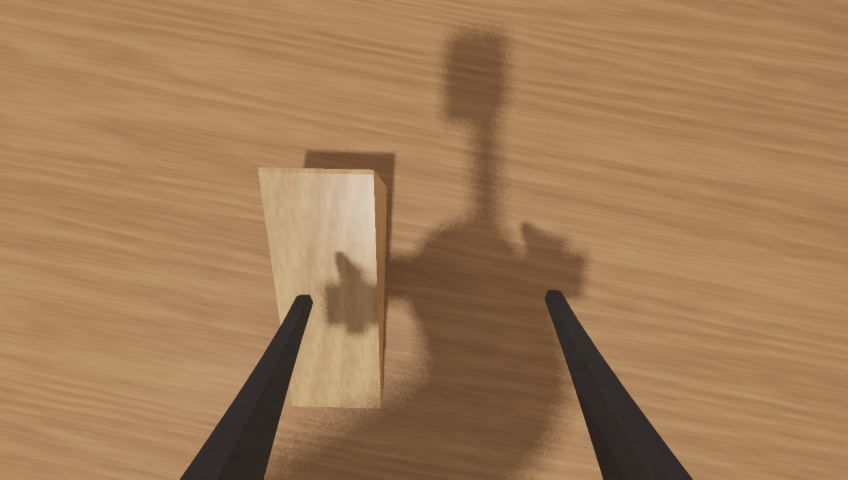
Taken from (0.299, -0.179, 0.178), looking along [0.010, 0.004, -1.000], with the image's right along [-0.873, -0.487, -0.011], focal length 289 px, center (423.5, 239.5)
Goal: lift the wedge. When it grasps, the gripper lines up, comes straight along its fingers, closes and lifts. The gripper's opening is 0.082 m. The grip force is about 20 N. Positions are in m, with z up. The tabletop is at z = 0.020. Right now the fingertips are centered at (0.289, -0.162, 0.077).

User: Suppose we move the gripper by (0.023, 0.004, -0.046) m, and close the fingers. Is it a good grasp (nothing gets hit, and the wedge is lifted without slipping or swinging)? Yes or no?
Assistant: No
